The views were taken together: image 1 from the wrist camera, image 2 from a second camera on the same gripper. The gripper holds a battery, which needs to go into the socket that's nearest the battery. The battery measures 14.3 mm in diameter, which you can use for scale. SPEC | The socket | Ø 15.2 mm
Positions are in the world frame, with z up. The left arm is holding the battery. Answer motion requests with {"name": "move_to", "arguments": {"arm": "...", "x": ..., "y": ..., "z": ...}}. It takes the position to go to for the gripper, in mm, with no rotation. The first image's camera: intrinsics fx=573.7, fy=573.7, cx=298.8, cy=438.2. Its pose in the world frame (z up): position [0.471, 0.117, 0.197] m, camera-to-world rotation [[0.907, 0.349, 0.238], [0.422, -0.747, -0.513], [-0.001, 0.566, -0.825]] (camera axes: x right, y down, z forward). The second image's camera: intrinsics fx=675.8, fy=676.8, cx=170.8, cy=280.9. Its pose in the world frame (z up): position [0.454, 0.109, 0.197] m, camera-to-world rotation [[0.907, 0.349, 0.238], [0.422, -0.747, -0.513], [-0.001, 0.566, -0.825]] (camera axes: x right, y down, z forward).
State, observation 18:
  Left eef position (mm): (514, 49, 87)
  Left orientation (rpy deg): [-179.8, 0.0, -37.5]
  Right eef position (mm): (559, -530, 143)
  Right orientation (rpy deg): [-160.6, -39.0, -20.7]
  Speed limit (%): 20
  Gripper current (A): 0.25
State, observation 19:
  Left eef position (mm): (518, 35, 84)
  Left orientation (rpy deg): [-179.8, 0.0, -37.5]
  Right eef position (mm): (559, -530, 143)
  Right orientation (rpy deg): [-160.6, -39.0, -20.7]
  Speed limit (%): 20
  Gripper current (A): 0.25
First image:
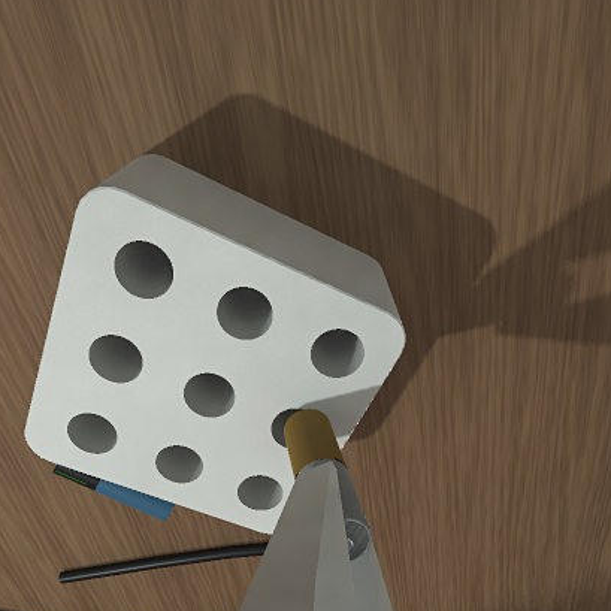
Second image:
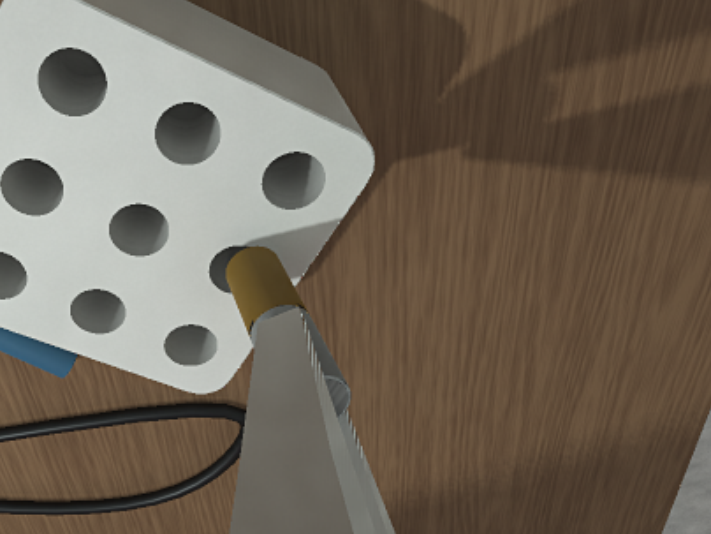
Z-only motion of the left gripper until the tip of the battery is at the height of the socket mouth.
{"name": "move_to", "arguments": {"arm": "left", "x": 518, "y": 35, "z": 81}}
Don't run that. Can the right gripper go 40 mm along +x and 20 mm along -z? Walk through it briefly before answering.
Now at (559, -530, 143)
Move by (40, 0, -20)
x: 559 + 40 = 599
y: -530 + 0 = -530
z: 143 - 20 = 123
Answer: {"name": "move_to", "arguments": {"arm": "right", "x": 599, "y": -530, "z": 123}}
